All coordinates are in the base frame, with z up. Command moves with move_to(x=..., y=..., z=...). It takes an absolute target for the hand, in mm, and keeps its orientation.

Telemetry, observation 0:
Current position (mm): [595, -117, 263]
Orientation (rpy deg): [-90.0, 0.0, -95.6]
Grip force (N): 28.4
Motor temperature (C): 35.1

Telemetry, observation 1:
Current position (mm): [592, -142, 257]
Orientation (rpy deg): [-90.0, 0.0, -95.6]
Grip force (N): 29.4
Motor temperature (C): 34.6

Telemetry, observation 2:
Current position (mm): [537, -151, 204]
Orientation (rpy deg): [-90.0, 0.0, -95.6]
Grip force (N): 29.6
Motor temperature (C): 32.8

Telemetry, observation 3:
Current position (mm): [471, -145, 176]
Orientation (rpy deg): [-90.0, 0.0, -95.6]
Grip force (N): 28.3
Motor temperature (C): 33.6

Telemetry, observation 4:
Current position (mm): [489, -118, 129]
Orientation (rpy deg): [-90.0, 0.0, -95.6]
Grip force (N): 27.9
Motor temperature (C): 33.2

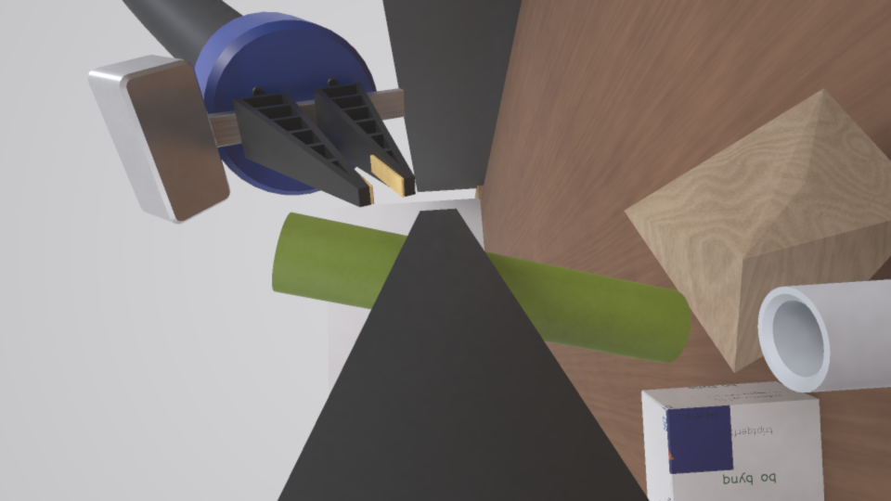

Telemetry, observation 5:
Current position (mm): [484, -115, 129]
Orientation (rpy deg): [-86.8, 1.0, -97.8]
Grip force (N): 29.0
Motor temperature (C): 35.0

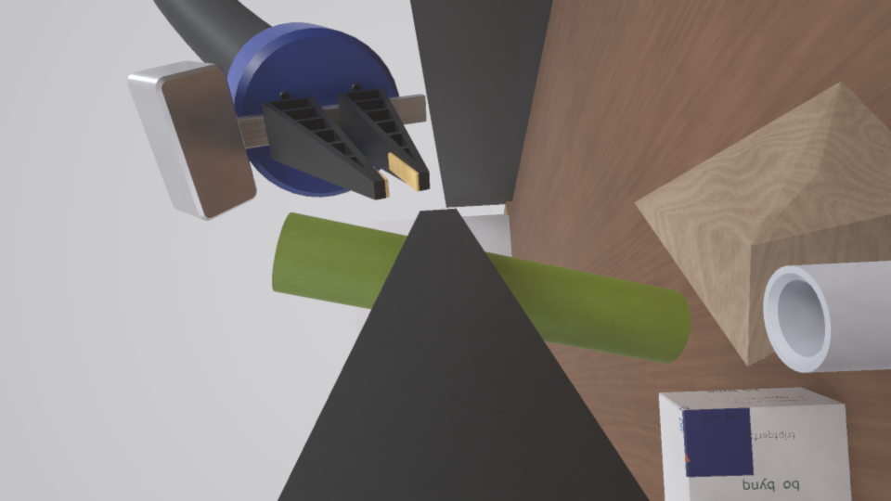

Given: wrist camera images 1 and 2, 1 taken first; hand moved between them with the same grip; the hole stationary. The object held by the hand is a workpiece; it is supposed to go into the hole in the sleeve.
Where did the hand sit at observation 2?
[537, -151, 204]
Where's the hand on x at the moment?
484
